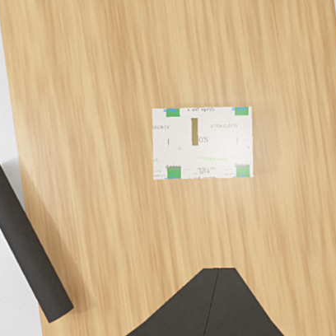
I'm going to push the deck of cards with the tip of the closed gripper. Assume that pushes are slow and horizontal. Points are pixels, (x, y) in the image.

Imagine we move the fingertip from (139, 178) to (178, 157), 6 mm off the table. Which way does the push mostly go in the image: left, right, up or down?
right

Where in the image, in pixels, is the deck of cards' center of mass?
(203, 143)

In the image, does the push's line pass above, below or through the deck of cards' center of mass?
Through it

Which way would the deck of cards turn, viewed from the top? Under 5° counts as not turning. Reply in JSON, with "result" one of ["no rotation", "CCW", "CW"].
{"result": "no rotation"}
